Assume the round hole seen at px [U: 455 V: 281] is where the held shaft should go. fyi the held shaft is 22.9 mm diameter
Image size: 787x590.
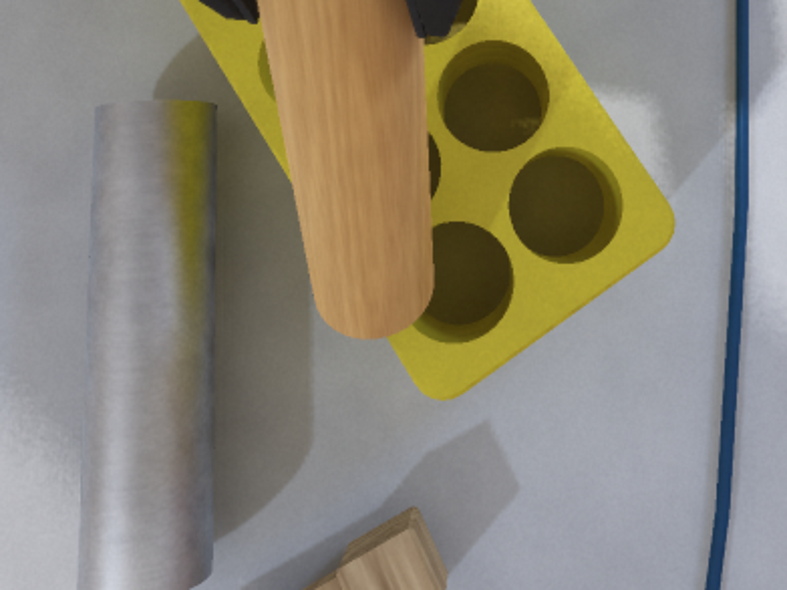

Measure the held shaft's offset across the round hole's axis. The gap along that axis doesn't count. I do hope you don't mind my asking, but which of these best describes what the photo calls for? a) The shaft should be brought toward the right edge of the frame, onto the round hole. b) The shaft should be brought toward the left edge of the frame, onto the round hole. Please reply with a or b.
a
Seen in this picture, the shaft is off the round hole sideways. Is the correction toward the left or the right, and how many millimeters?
Toward the right, 15.4 mm
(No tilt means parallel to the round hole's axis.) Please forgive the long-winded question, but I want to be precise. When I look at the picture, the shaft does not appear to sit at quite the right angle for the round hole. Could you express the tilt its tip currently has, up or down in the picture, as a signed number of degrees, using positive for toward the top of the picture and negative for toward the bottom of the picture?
-36°
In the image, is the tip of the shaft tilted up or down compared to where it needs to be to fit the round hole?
down
